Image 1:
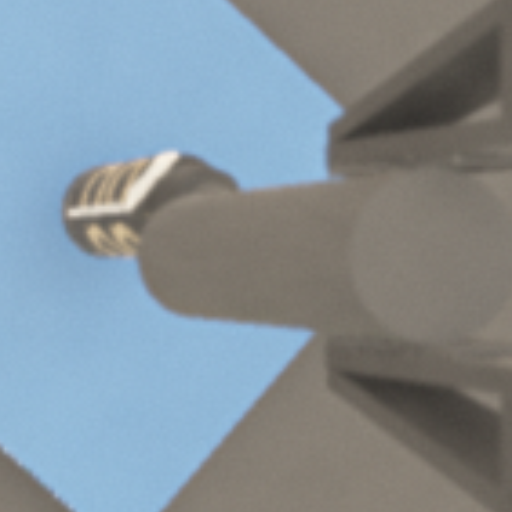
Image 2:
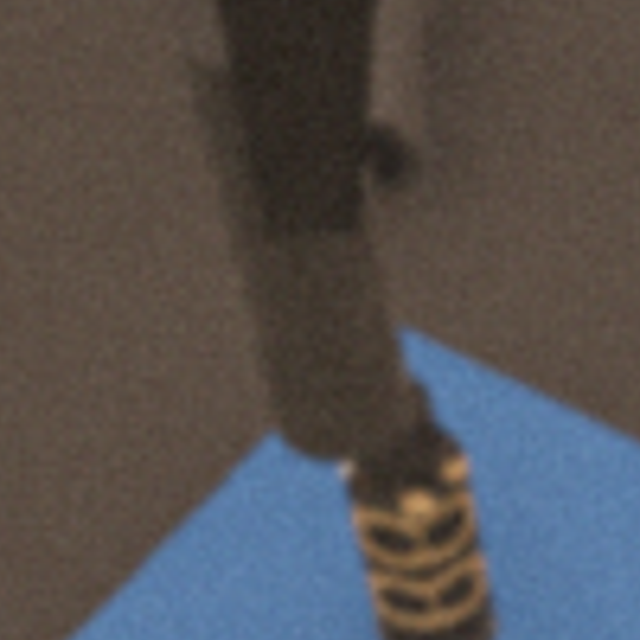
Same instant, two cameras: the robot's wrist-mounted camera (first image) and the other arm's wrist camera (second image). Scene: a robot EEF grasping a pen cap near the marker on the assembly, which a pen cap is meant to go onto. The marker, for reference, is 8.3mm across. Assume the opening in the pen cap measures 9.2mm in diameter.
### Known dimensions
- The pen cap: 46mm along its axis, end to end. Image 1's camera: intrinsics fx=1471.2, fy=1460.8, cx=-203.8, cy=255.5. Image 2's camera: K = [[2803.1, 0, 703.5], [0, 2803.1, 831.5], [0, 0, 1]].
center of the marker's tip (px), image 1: [231, 199]
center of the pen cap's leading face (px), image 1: [196, 257]
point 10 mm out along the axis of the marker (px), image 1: [273, 195]
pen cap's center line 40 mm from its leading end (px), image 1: [392, 255]
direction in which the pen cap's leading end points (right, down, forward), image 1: [-0.10, 0.00, 0.99]
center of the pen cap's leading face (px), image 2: [344, 412]
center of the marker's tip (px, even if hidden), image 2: [382, 359]
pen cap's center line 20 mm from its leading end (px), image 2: [308, 254]
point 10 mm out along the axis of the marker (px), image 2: [366, 282]
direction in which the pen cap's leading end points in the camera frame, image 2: [0.05, 0.54, 0.84]
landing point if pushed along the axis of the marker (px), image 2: [344, 413]
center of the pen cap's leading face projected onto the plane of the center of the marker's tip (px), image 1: [195, 257]
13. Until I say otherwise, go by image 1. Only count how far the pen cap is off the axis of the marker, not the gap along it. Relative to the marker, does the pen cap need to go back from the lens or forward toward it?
Back from the lens, 4 mm.
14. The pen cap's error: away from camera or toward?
Toward the camera.
